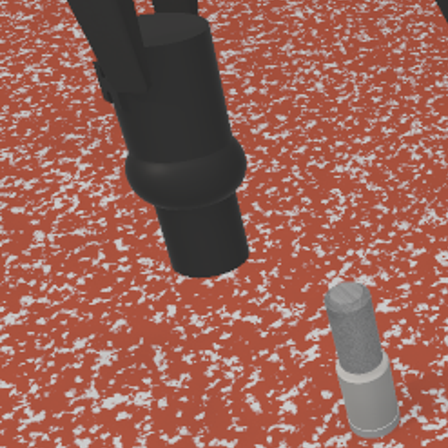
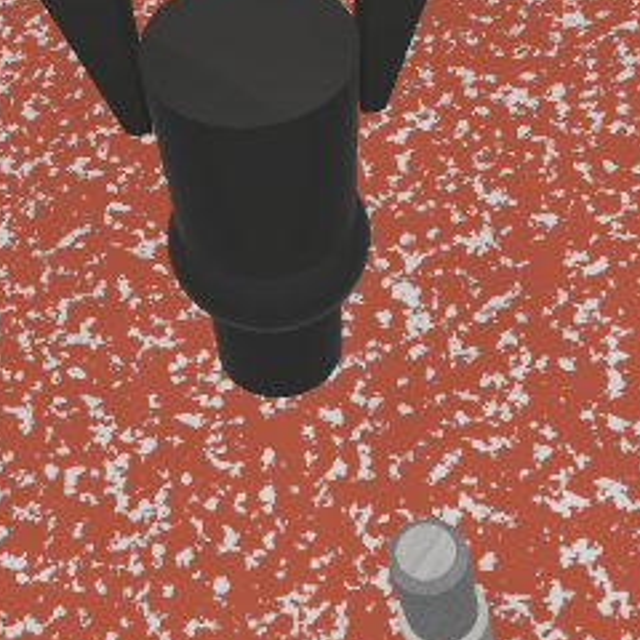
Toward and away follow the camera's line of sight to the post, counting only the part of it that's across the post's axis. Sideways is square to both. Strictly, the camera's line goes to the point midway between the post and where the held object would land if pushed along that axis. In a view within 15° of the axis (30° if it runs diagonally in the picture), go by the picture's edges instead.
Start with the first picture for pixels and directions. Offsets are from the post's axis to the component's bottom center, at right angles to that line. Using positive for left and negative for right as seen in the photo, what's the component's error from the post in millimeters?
+33.7 mm
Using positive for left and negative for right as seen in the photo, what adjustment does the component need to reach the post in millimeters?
-33.7 mm
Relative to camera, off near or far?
Near
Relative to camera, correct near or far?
Far
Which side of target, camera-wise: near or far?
Near.
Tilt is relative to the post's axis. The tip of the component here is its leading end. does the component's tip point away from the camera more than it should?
no
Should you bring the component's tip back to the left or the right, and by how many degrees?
The right, 3.3°
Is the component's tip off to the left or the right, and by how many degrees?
The left, 3.3°
